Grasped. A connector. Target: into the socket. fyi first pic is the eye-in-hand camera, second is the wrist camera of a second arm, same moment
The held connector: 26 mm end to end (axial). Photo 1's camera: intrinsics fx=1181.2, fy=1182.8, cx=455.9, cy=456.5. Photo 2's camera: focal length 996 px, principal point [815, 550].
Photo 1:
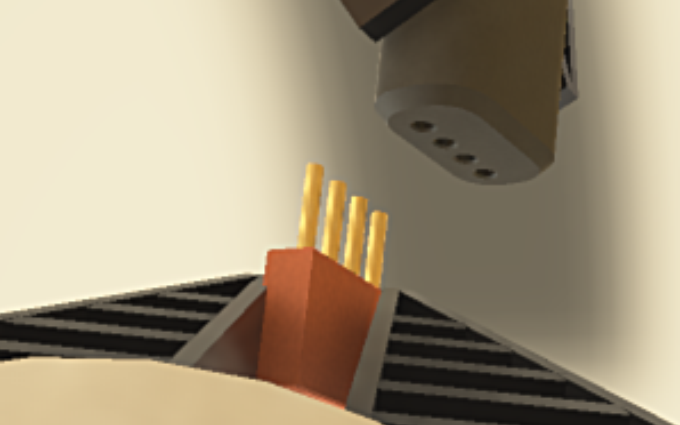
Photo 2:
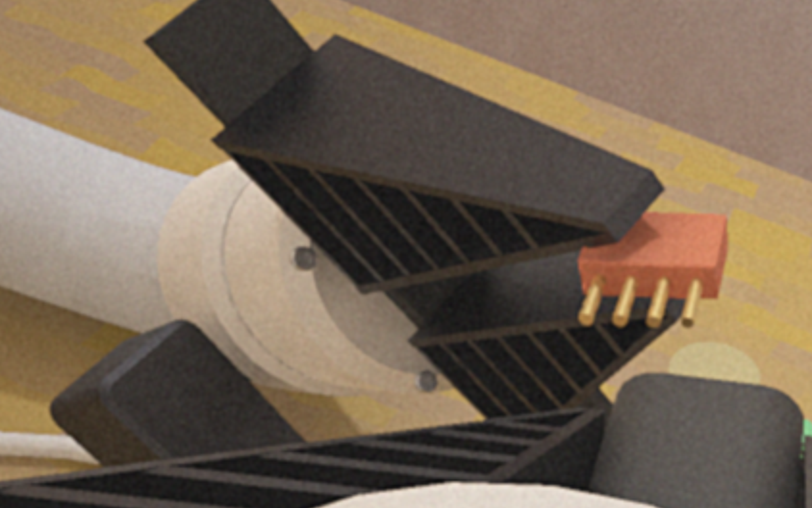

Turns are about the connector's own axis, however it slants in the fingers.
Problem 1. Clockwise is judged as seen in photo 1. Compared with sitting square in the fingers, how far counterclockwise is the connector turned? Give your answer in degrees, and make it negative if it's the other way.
28.3
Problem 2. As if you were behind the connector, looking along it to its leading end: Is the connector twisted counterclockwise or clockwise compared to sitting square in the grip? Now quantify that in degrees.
Counterclockwise, 28.3°
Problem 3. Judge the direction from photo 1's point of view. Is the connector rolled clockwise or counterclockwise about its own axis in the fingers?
Counterclockwise
